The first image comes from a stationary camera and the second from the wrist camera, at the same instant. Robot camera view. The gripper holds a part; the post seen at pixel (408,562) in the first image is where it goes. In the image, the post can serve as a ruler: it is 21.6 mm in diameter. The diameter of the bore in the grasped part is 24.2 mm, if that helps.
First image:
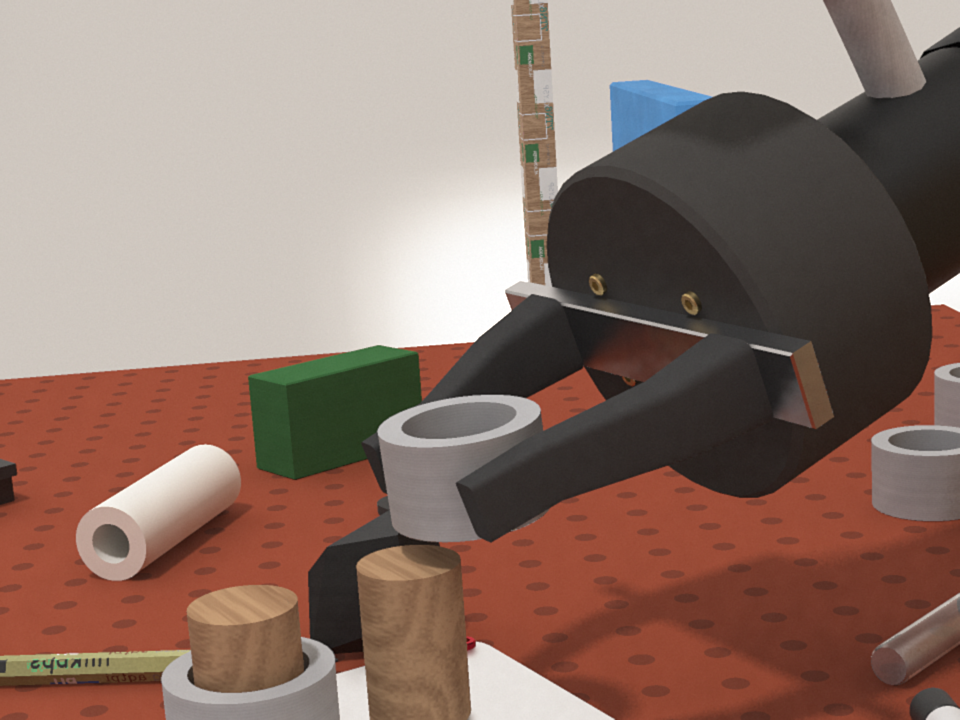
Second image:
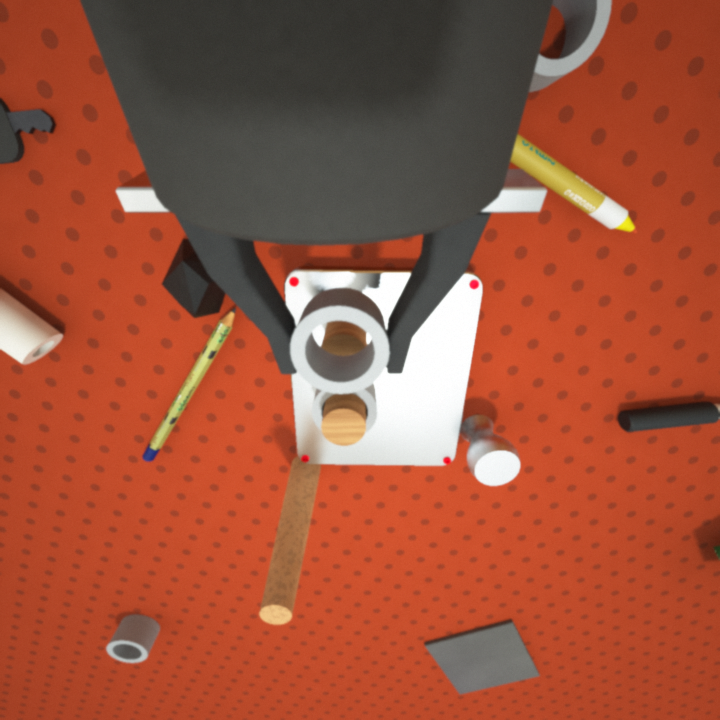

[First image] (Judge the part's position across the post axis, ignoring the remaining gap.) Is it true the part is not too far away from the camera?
No

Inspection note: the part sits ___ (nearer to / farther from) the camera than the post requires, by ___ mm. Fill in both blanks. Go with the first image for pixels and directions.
Farther from, 7 mm

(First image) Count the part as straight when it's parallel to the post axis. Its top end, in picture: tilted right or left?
left

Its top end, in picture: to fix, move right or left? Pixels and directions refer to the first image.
right

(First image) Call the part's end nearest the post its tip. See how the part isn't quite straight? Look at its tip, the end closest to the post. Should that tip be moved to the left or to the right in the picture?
Left

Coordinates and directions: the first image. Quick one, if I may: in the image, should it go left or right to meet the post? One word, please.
left

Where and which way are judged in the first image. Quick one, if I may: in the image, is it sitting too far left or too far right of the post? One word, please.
right

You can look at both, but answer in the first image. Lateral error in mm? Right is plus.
14 mm

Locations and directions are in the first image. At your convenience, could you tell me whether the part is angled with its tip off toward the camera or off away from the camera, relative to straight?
Away

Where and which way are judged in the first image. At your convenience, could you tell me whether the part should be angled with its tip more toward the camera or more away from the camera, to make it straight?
Toward

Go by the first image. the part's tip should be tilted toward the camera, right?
yes
